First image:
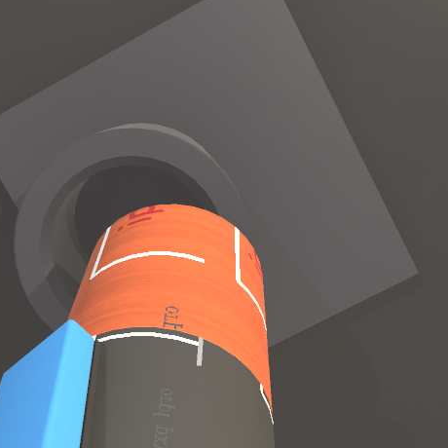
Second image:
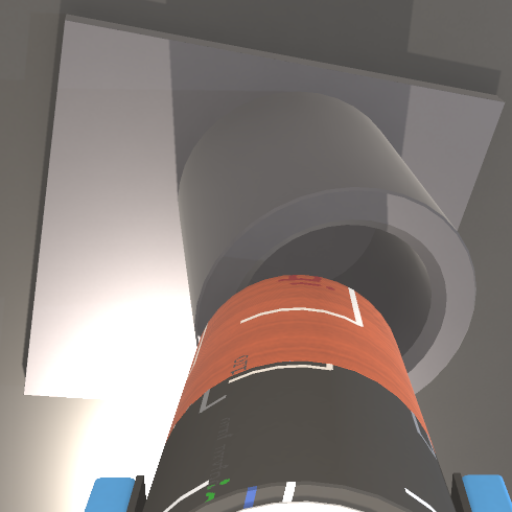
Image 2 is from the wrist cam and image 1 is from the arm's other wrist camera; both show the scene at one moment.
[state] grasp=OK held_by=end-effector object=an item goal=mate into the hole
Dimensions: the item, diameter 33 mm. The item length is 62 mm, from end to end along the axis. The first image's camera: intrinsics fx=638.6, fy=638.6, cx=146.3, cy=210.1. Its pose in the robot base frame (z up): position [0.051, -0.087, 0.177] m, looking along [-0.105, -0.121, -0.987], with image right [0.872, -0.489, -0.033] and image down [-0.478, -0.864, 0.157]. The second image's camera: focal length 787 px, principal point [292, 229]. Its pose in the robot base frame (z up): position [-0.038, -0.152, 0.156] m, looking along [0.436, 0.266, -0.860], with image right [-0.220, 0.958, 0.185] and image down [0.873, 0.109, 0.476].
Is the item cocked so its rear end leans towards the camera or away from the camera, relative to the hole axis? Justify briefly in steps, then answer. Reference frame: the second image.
If it were straight, the item would be seen about 41° from end-on
It's seen about 23° from end-on
Its rear end leans 41 - 23 = 18° towards the camera, so its tip points away from the camera
Final answer: Towards
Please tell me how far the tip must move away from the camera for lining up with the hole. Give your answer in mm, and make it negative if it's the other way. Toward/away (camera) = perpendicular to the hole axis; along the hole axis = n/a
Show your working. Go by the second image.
The second image: tip at [297, 373], hole at [339, 318]
The first image: tip at [174, 280], hole at [131, 248]
Let g be the gap along the axis, d the offset away from the second image's camera, and s the offset to the right in the second image
s ≈ -9.5 mm
In the second image it looks 5.5 mm out along the axis: 0.61 g + 0.79 d + 0.05 s = 5.5
In the first image it looks 3.7 mm out along the axis: 0.22 g - 0.93 d - 0.28 s = 3.7
Solving: g = 8.6 mm, d = 0.9 mm
Final answer: -0.9
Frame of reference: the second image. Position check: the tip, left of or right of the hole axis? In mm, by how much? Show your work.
Tip at [297, 373], hole at [339, 318]
Gap along the axis ≈ 8.5 mm
Pushed straight in, it lands at [287, 341]
Its miss has a component of 56.6 px left
Scale that way ≈ 5.93 px/mm
Offset = 56.6 / 5.93 = 9.5 mm
Final answer: Left, 9.5 mm
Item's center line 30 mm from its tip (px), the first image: [158, 392]
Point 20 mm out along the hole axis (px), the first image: [125, 273]
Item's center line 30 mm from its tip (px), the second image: [298, 470]
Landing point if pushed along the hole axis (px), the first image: [174, 269]
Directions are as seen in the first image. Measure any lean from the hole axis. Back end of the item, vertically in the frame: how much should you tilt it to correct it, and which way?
19°, up
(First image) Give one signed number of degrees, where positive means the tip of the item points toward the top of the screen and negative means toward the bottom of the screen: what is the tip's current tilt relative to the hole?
19
